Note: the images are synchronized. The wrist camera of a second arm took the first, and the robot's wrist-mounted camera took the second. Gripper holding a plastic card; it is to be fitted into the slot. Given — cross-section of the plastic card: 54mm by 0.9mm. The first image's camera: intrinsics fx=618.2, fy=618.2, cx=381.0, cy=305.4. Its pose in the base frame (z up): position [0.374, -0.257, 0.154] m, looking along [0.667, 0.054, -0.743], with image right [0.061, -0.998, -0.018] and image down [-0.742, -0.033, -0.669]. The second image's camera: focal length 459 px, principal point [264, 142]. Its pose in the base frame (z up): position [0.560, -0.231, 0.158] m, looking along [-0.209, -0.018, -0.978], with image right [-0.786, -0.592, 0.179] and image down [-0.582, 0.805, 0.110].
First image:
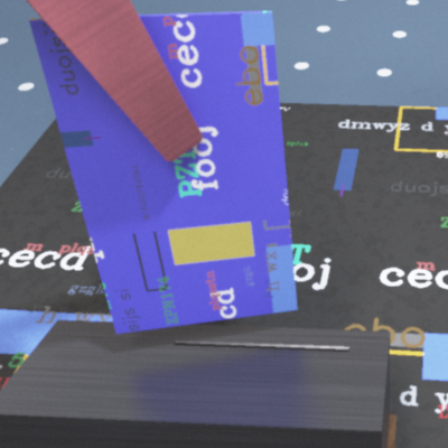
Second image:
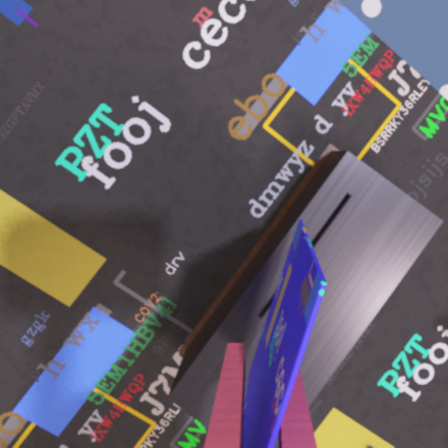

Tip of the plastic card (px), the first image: [209, 321]
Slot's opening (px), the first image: [260, 346]
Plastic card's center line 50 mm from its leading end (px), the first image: [181, 164]
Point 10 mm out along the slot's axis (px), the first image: [256, 320]
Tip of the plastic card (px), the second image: [275, 294]
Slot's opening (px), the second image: [304, 256]
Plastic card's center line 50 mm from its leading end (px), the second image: [273, 353]
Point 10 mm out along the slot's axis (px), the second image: [307, 262]
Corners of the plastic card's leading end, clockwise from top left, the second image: [298, 222], [300, 223], [253, 366], [250, 366]
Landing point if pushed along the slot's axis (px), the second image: [275, 287]
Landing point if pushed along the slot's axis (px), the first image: [213, 340]
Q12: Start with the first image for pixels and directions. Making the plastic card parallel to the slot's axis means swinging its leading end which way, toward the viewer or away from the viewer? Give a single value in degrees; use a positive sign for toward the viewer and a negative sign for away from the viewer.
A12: -3
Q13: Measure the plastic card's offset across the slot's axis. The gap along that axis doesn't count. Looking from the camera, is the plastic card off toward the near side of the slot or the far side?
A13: Far side
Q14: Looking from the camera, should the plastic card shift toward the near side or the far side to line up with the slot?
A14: Near side
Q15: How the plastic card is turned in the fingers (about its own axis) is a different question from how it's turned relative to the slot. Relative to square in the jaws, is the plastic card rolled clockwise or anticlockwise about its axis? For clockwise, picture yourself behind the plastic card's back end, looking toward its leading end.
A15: Clockwise
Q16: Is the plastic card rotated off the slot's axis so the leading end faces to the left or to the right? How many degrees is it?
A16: Left, 1 degree
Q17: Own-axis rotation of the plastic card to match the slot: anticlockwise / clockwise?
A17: Clockwise
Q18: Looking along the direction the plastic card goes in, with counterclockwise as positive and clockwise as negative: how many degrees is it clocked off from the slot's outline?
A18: 18°
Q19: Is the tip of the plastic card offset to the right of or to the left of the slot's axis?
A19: Left
